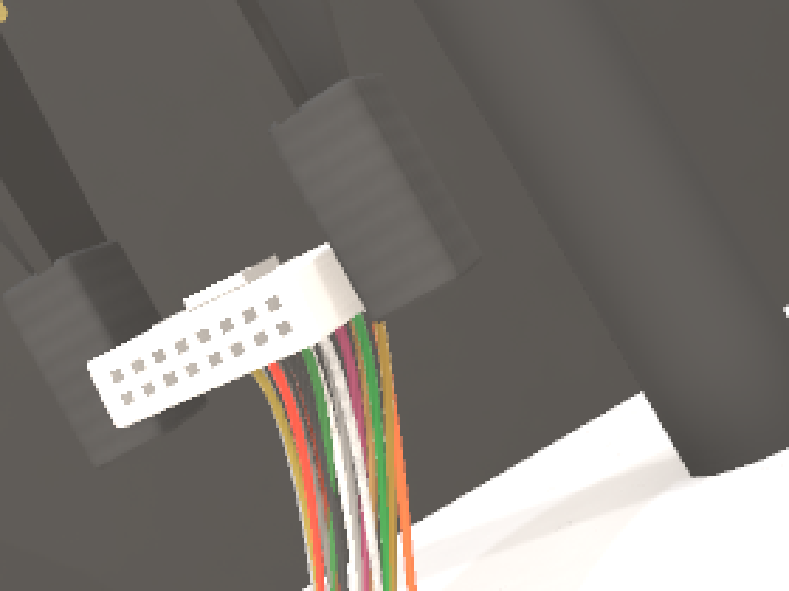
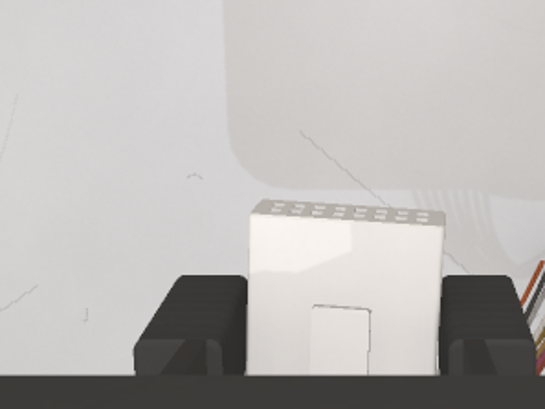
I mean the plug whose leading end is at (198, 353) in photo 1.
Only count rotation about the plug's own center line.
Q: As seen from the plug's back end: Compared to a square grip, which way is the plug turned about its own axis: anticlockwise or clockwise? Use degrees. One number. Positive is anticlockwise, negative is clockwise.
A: 4.4
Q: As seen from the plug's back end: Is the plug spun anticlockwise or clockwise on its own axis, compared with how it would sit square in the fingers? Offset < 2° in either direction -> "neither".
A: Anticlockwise
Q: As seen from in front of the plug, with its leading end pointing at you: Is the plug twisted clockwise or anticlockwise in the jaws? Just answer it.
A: Clockwise
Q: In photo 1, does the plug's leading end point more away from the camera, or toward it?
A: Toward
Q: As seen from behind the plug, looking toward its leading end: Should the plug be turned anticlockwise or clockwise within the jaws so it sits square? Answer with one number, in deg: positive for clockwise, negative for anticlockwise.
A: 4.4
